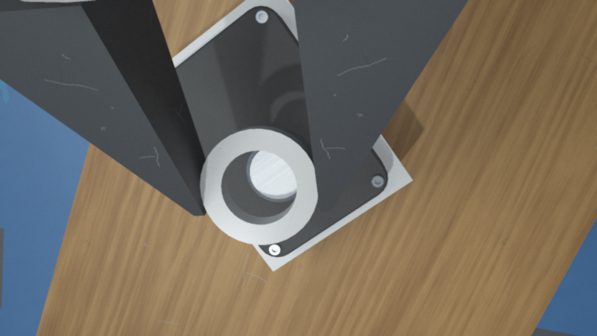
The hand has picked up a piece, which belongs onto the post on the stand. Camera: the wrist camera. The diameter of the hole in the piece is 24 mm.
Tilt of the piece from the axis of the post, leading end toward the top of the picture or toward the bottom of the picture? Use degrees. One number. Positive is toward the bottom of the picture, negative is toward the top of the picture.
0
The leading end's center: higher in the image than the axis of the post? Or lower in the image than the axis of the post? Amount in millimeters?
Lower, 2.1 mm
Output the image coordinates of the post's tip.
(277, 172)
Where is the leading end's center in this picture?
(262, 182)
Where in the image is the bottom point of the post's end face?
(277, 198)
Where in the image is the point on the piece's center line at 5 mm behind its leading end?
(260, 186)
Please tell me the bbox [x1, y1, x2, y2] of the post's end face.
[250, 145, 304, 198]
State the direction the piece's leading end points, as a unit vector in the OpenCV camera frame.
[0.08, -0.20, 0.98]
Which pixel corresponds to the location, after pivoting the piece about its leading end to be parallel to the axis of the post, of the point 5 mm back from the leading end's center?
(260, 186)
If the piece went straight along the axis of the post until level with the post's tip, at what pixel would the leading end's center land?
(265, 178)
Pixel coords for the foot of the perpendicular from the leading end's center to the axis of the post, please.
(275, 176)
